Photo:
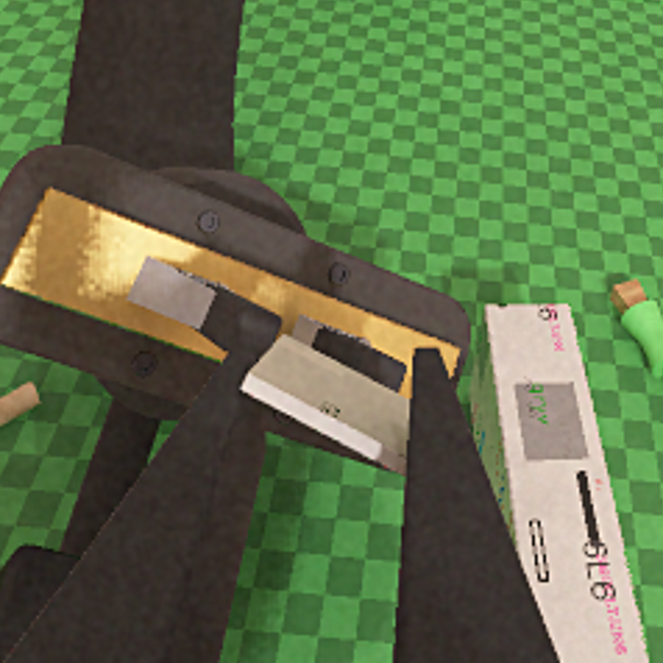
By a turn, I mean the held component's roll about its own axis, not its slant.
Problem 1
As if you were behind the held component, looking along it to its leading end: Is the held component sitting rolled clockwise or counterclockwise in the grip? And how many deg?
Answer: clockwise, 27°

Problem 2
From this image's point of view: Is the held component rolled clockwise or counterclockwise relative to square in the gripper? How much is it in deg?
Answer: clockwise, 27°

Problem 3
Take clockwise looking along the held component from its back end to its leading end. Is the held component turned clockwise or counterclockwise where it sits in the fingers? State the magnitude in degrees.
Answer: clockwise, 27°
